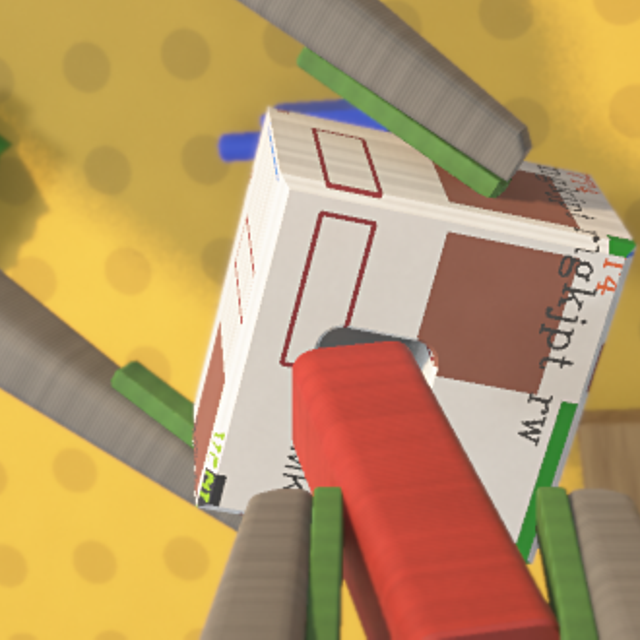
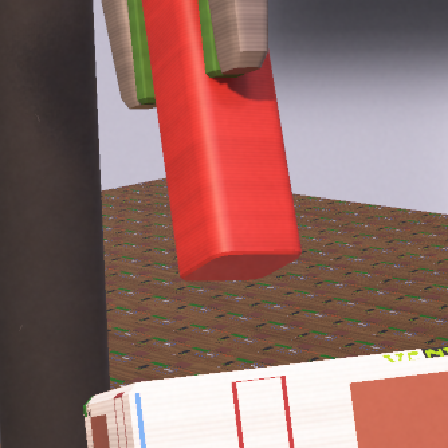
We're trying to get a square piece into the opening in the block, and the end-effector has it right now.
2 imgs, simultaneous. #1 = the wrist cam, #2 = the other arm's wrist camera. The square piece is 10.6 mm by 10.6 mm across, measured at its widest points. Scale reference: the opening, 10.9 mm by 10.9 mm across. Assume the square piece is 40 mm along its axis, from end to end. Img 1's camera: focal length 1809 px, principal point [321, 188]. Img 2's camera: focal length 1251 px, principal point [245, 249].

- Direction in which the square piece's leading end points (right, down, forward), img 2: [0.15, 0.96, -0.25]
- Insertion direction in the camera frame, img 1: [-0.08, -0.35, 0.93]

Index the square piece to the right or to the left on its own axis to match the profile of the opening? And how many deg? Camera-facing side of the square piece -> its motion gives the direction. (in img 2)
15° left
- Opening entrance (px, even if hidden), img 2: [279, 369]
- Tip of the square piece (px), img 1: [351, 398]

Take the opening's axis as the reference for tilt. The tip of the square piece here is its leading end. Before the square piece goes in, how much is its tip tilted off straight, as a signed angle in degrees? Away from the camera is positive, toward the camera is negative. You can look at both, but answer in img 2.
-7°

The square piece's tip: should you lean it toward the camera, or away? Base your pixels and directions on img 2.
away
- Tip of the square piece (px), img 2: [240, 267]
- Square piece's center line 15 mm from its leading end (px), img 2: [220, 134]
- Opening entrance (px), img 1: [368, 388]
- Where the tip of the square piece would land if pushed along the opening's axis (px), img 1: [340, 344]
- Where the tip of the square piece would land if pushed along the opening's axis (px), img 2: [253, 371]
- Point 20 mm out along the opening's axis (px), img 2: [256, 186]

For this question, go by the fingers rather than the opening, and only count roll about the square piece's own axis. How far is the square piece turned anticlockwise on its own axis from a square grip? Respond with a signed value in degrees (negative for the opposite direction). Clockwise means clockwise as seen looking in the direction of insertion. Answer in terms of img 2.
-1
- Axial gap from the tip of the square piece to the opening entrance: 10.8 mm
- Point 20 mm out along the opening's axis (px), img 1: [394, 498]

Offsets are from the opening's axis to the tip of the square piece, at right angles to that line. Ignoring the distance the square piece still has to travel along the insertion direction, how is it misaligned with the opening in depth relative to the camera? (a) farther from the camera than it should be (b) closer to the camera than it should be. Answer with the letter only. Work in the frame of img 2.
b
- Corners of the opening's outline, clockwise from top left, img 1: [325, 325], [439, 346], [409, 449], [297, 429]

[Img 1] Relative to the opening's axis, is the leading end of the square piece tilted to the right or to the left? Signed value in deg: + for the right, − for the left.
-6

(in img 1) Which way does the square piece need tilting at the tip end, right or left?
Right
